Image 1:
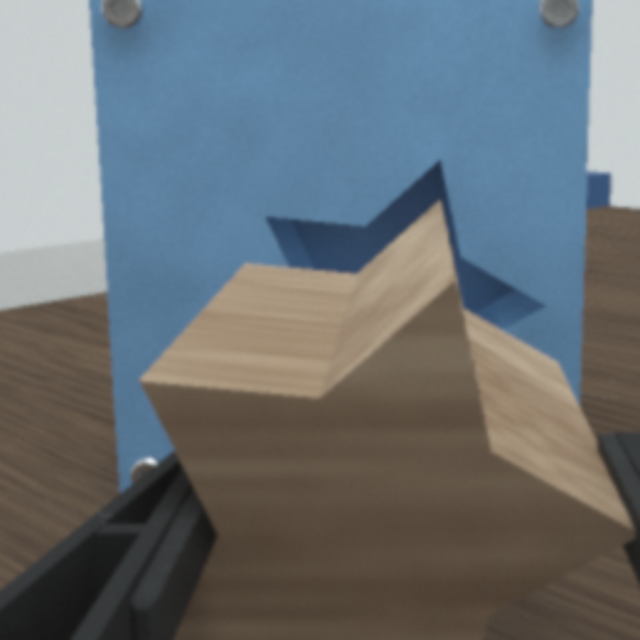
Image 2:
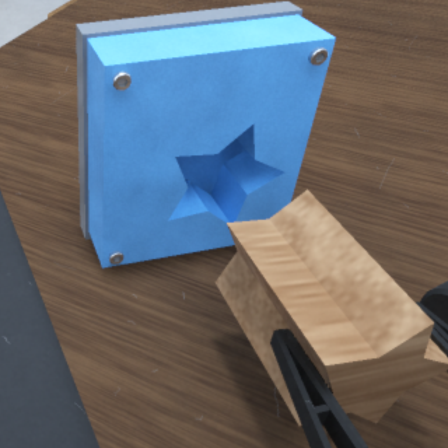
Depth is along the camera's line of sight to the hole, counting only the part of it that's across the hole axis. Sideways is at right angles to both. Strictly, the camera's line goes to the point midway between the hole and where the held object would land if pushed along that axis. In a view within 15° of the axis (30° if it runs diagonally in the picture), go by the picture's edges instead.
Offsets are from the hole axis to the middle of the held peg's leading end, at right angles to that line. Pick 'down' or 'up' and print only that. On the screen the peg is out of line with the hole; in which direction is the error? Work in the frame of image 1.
up
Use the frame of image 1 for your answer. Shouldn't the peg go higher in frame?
No
